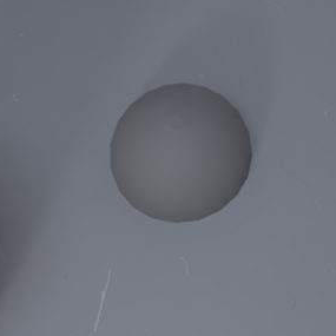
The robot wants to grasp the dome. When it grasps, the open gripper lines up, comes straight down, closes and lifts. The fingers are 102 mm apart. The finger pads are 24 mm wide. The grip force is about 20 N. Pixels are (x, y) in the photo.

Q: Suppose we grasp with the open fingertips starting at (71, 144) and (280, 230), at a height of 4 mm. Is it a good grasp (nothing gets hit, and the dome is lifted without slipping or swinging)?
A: Yes
